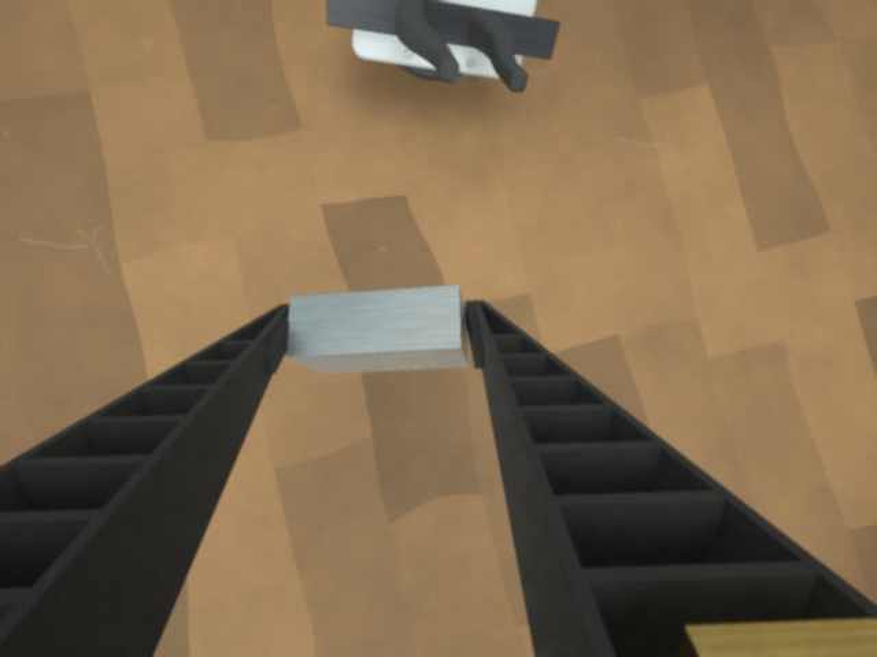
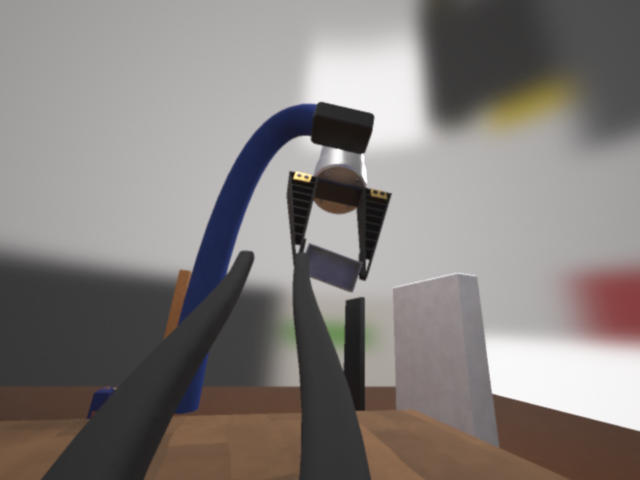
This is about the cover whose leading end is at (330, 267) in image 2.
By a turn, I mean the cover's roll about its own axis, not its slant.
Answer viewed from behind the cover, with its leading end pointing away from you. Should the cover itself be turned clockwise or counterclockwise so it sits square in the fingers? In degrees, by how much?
Clockwise, 9 degrees
